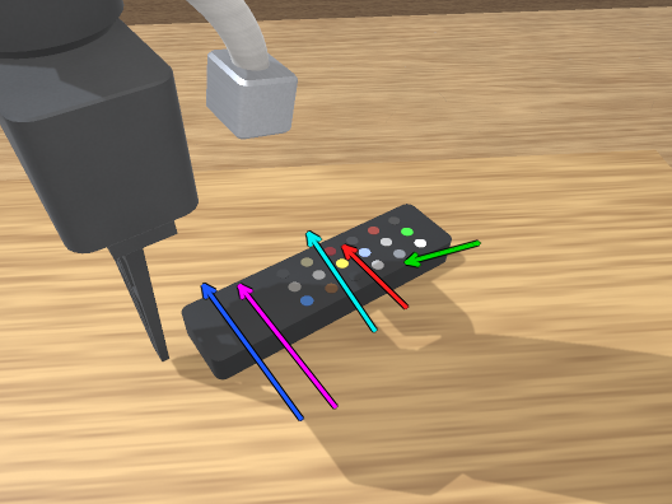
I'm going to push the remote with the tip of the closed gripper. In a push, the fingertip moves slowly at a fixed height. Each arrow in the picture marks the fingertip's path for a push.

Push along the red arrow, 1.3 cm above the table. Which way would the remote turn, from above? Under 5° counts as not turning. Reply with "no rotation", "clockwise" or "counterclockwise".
counterclockwise
